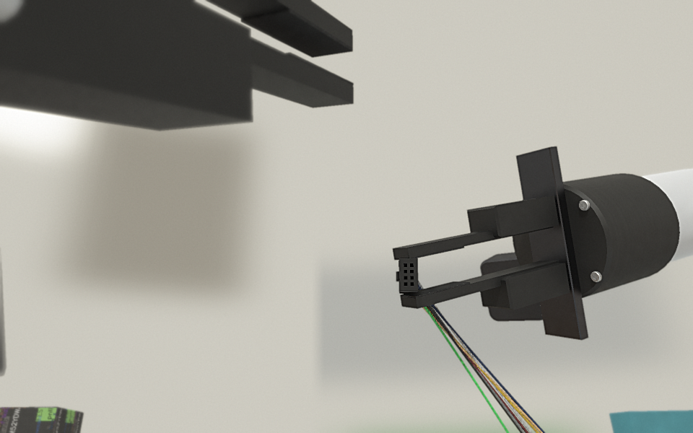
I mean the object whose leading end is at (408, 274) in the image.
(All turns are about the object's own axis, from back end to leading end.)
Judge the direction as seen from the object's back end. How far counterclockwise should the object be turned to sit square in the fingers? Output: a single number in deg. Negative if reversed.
-9
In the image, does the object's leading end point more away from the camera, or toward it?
toward
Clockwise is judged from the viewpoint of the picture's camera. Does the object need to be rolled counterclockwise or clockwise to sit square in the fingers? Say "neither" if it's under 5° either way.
counterclockwise
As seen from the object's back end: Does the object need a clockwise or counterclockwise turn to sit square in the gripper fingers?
clockwise
